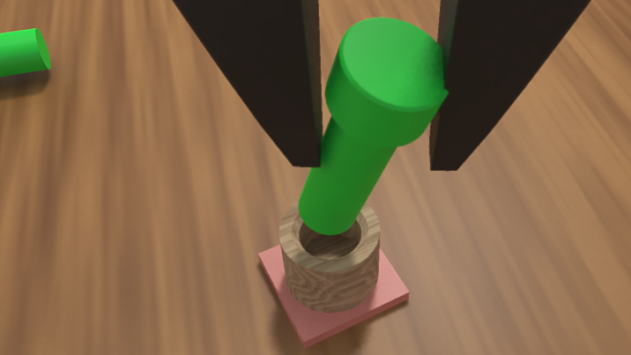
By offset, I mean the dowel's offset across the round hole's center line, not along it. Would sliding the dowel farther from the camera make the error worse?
No
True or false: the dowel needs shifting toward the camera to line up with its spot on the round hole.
False
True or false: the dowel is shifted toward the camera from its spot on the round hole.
True
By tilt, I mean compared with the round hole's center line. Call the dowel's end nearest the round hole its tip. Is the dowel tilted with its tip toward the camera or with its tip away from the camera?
It's tilted 12.9° with its tip away from the camera.
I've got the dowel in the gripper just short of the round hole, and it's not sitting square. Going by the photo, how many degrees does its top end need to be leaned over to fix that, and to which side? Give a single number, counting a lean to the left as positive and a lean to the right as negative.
13.9°
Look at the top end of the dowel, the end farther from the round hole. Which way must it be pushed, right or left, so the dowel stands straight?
Left
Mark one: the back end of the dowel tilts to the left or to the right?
right
